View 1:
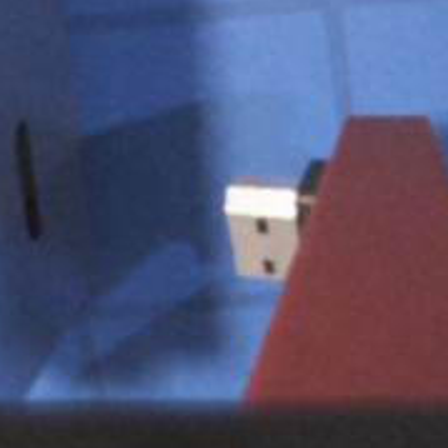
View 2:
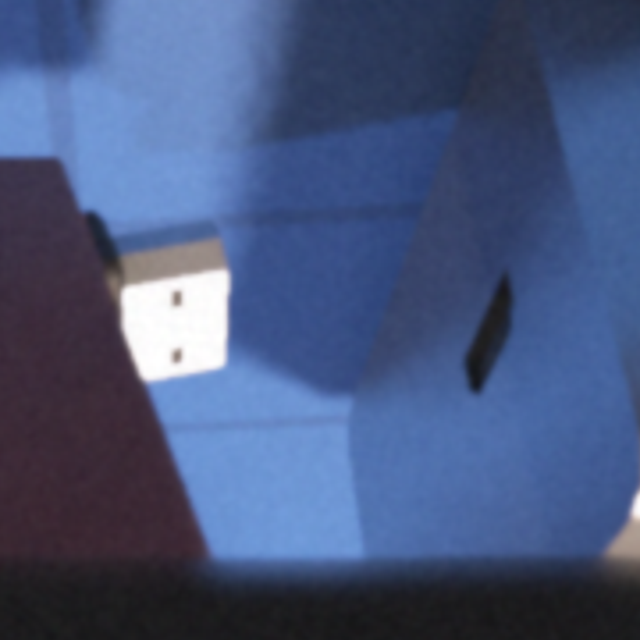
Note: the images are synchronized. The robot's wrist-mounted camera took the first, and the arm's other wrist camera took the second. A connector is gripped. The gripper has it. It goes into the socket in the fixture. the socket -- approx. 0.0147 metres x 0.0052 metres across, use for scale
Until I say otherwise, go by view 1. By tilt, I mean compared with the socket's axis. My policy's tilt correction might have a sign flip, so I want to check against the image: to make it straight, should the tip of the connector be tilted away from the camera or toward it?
The tip should be tilted toward the camera.

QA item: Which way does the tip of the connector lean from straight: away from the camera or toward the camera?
The tip leans 11.2° away from the camera.

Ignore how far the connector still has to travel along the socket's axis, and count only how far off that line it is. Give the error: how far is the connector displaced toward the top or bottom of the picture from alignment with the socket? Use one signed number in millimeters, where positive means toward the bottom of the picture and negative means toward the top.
+5.9 mm

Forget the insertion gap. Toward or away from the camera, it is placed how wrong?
Too far away from the camera

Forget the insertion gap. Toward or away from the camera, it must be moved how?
Toward the camera

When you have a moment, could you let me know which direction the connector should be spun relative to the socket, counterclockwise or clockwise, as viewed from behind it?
Clockwise

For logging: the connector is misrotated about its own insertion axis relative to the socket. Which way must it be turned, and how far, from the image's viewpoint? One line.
clockwise 16.9 degrees

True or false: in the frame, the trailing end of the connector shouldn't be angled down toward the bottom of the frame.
True

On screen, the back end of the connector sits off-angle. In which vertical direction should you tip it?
Up
